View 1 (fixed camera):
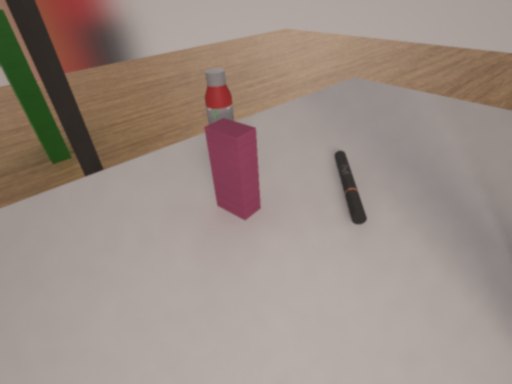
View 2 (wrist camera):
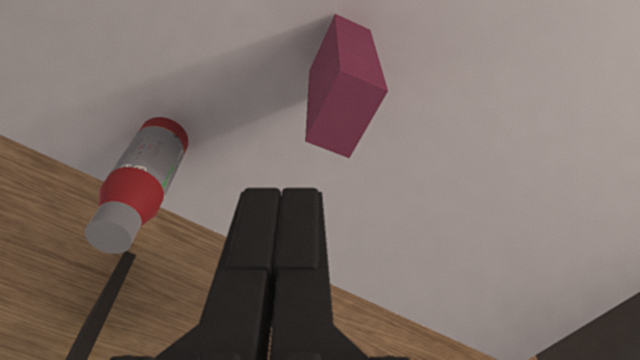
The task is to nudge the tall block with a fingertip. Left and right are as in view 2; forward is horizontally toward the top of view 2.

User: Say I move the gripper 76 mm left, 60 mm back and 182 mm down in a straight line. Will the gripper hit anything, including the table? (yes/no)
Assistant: no
